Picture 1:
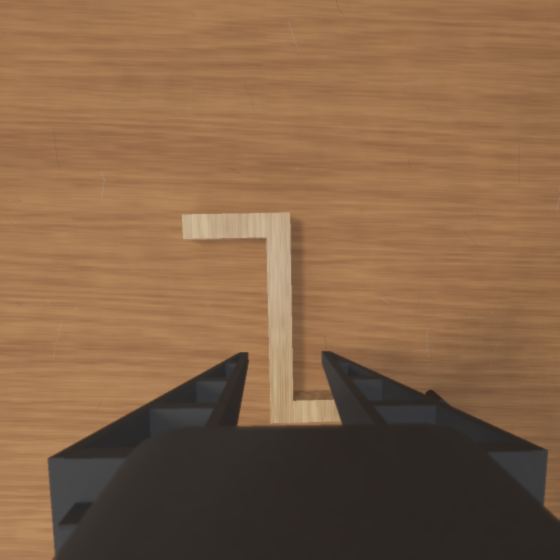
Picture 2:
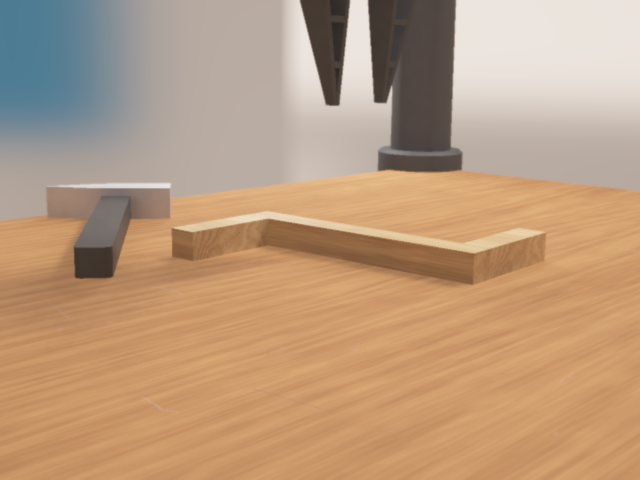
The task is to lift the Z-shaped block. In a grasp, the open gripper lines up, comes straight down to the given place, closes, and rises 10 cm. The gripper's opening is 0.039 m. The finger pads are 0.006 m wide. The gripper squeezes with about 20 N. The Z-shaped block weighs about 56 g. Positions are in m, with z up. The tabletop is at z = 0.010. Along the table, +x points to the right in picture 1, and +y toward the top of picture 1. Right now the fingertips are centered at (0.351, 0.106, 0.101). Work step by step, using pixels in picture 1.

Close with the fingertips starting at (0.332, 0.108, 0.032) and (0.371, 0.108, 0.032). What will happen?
Open fingertips: (256, 323) and (307, 323)
Their height above the table: 0.022 m
Way in: clear.
Between the pads: nothing. They close 0.004 m short of it.
Answer: The fingers miss it, and close on air.
